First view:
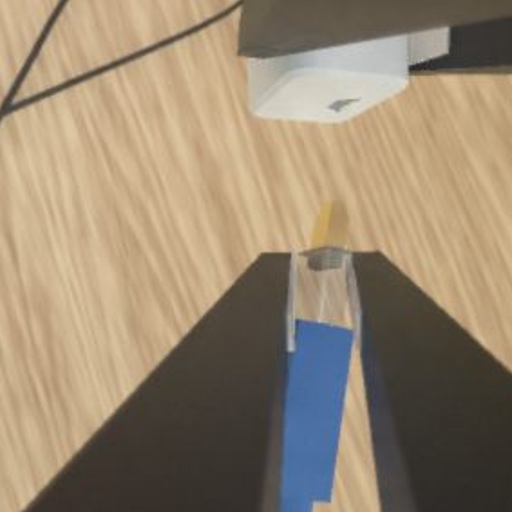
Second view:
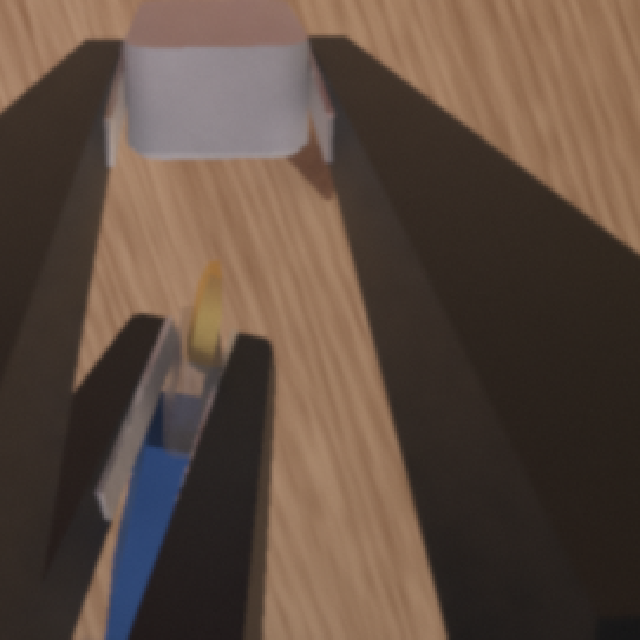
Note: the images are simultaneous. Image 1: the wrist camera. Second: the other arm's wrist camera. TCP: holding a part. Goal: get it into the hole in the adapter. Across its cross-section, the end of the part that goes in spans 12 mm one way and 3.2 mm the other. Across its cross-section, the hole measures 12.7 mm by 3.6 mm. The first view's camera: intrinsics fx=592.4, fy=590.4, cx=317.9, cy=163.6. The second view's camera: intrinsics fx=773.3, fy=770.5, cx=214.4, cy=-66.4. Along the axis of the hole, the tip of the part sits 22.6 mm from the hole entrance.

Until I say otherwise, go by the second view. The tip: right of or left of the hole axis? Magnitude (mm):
5 mm left

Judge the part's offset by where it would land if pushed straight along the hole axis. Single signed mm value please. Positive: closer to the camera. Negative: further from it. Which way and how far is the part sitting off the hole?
7

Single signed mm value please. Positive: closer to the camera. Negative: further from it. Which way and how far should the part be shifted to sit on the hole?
-7

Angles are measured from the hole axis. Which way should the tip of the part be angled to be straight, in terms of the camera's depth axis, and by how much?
Toward the camera, 6°

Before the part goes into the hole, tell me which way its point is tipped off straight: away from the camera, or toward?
Away

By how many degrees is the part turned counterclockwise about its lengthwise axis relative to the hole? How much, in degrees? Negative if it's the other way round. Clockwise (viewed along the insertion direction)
-2

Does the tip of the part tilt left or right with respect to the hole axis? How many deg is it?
13 degrees right
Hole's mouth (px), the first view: (339, 105)
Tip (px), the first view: (331, 202)
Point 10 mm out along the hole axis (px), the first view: (339, 149)
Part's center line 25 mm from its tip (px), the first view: (311, 326)
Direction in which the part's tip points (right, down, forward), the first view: [0.16, -0.93, 0.32]
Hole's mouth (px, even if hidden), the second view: (243, 113)
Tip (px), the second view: (215, 268)
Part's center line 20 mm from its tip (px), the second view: (188, 393)
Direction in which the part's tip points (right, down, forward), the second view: [0.21, -0.98, 0.00]
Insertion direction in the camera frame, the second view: [-0.01, -1.00, -0.09]
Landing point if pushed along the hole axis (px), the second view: (213, 128)
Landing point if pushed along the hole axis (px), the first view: (330, 96)

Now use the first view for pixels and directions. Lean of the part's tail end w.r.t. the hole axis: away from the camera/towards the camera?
Towards

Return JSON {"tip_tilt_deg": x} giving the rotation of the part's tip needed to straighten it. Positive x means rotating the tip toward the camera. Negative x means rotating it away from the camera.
{"tip_tilt_deg": 10}
